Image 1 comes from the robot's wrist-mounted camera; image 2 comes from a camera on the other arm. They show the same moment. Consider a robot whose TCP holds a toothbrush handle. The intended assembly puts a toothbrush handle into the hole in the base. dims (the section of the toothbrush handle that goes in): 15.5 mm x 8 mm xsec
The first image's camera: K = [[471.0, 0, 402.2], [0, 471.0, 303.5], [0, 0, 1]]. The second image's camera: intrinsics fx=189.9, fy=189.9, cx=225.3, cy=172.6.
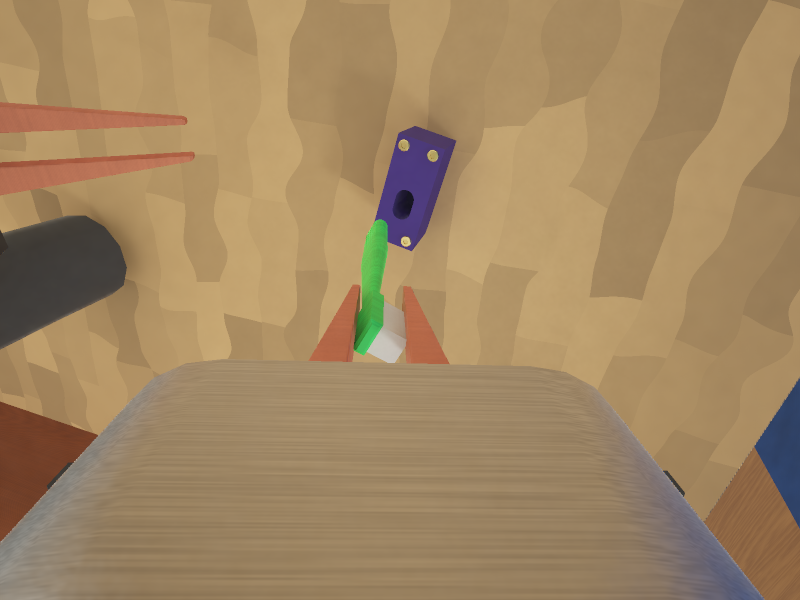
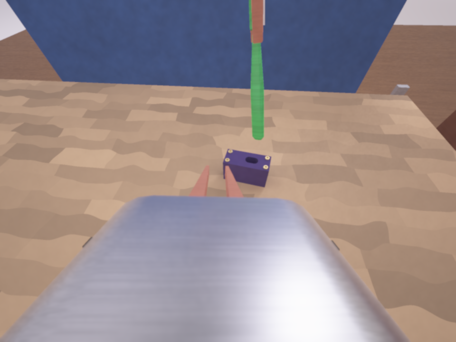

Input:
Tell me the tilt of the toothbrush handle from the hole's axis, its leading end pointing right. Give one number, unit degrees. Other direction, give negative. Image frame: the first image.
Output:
-17.1
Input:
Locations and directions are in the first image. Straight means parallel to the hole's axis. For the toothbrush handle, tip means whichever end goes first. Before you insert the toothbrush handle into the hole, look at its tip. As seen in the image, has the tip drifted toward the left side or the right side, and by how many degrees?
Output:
The left side, 17.1 degrees
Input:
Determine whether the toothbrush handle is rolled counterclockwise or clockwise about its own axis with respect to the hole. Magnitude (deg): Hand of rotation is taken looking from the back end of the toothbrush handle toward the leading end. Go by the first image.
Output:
clockwise, 13.7°
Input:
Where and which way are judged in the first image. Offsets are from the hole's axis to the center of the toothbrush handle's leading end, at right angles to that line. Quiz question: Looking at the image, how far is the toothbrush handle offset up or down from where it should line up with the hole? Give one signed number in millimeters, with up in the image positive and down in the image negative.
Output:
-4 mm
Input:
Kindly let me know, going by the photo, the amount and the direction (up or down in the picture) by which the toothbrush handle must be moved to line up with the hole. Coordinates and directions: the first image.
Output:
Up, 4 mm
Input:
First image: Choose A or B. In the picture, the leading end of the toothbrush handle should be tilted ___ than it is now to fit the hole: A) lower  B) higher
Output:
B
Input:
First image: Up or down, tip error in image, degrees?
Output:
Down 5.2°
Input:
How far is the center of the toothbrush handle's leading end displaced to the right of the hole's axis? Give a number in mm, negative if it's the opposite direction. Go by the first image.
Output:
-3
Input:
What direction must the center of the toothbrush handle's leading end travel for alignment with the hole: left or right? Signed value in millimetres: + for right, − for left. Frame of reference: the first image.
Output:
3
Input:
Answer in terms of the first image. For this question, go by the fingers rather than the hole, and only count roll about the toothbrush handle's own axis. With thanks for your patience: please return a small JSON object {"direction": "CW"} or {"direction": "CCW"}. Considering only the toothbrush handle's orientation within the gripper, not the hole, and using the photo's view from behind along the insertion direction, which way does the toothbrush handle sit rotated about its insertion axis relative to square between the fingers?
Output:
{"direction": "CW"}
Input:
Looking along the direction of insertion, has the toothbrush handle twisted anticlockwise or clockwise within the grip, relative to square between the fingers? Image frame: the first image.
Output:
clockwise
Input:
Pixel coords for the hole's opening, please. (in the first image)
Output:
(403, 204)
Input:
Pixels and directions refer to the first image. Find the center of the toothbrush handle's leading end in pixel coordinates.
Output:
(376, 231)
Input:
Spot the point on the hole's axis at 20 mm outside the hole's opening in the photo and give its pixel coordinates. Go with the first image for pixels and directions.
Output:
(394, 213)
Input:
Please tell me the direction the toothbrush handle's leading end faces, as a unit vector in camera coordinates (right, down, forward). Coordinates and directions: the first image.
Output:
[-0.03, -0.36, 0.93]
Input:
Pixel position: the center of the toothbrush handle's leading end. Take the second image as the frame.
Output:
(258, 139)
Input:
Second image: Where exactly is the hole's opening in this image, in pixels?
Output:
(251, 160)
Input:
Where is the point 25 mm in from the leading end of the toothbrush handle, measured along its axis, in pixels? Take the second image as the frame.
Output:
(257, 120)
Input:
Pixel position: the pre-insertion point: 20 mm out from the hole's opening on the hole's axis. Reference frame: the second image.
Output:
(253, 150)
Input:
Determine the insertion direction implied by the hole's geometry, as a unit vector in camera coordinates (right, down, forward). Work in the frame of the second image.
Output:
[0.02, 0.61, 0.79]
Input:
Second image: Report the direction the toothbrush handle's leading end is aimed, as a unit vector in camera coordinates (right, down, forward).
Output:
[0.12, 0.81, 0.57]
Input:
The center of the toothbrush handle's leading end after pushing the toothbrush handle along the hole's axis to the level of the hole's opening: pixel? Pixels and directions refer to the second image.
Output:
(254, 161)
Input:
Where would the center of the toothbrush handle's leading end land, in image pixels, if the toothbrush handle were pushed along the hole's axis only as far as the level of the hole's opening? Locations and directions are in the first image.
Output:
(398, 210)
